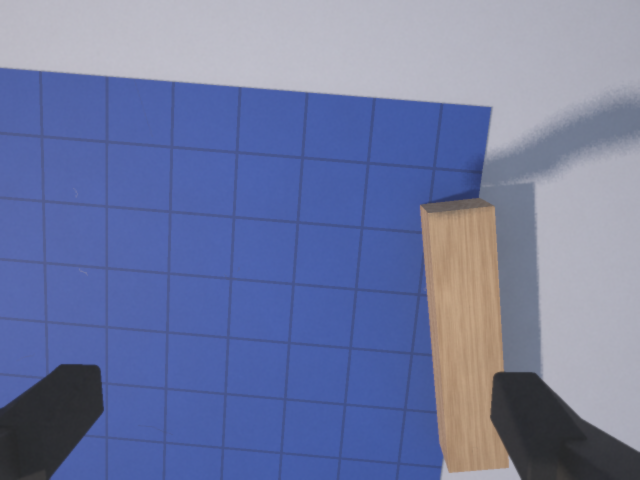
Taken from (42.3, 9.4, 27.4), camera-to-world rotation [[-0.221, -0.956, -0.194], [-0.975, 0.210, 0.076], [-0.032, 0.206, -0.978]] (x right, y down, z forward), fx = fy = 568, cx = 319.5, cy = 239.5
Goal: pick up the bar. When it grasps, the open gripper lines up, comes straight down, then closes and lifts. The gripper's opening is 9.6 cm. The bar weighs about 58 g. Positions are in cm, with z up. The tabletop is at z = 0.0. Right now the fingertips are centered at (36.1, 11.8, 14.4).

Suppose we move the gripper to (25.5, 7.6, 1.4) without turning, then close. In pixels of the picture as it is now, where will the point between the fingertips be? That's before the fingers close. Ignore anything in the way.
(445, 444)

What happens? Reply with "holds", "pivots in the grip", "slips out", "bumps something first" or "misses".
holds
